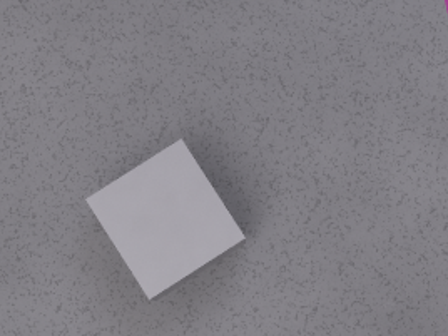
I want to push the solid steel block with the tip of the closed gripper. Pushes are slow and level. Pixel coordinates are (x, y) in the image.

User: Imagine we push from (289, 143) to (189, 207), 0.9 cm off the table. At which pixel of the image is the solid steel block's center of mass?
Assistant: (168, 222)

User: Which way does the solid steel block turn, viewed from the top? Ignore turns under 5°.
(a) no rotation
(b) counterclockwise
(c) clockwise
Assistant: a
